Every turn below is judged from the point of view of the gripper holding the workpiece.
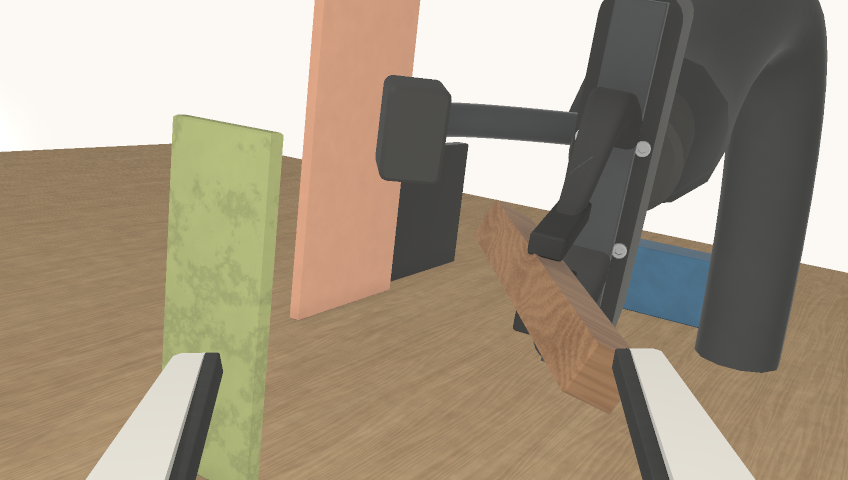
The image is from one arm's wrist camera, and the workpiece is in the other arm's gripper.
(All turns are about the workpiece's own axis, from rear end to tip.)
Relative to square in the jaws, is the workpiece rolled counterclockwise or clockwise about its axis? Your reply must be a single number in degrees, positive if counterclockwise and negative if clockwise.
24

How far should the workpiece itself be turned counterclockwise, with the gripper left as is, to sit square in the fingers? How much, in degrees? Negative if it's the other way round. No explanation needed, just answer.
-24
